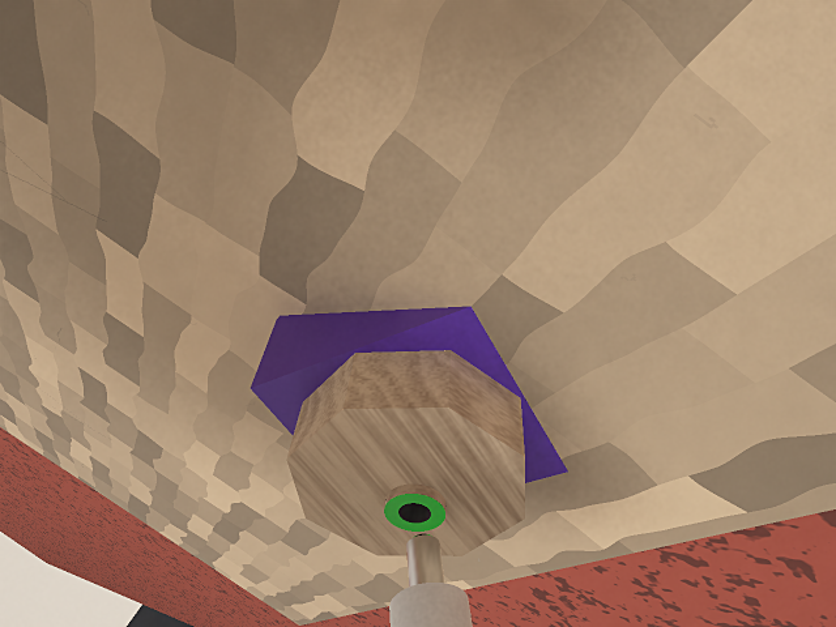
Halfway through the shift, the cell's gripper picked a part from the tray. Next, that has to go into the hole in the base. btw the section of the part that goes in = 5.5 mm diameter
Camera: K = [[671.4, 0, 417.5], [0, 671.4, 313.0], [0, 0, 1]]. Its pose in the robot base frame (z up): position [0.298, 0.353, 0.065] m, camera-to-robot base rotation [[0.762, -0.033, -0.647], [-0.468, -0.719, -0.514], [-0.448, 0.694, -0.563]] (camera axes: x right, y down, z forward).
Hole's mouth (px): (414, 513)
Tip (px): (422, 540)
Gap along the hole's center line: 6.8 mm
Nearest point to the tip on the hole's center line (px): (411, 547)
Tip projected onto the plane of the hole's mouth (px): (425, 505)
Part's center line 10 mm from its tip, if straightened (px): (418, 598)
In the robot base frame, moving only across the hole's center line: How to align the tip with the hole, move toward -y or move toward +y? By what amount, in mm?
1.1 mm -y
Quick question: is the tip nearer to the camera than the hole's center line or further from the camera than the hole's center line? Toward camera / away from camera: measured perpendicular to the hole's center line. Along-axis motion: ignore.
Nearer
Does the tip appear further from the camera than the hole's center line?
No
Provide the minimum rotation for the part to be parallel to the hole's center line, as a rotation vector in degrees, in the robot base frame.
[-3, -8, 2]
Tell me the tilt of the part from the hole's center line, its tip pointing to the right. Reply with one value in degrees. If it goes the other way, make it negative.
-9
